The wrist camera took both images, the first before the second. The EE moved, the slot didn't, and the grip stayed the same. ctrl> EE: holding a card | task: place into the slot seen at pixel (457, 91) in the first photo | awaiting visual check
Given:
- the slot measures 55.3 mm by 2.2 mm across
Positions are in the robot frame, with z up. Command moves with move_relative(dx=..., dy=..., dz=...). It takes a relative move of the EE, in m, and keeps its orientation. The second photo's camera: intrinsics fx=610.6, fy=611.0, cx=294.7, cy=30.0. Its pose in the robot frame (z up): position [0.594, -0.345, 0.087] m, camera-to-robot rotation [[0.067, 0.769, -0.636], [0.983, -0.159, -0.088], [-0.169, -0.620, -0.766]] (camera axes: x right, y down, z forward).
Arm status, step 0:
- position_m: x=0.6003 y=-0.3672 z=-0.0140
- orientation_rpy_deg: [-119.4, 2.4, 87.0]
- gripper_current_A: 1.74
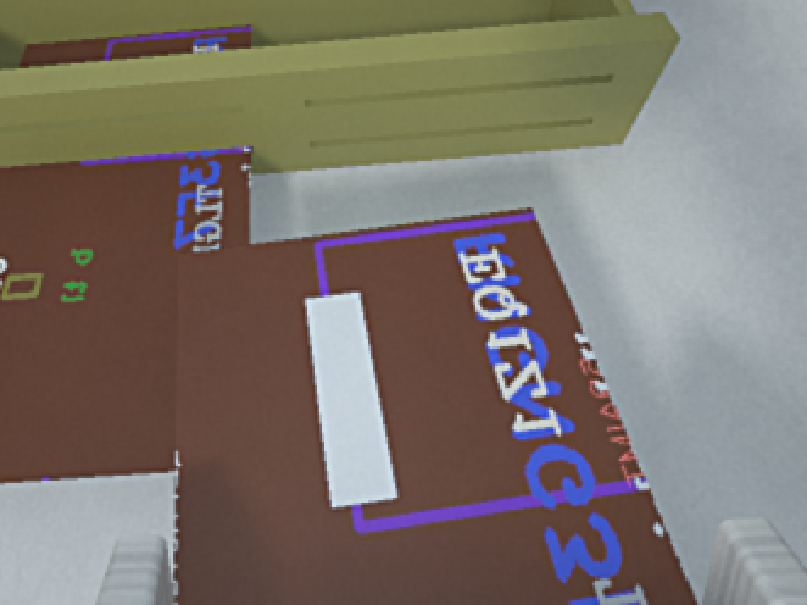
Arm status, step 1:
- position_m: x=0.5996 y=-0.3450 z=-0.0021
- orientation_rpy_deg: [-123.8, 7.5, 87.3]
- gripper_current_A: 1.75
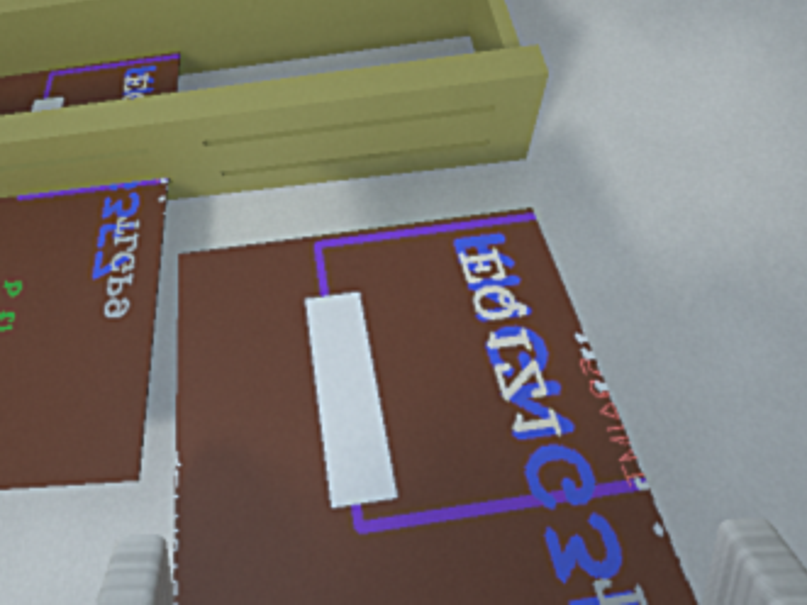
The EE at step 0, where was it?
x=0.6003 y=-0.3672 z=-0.0140

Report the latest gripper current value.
1.75 A
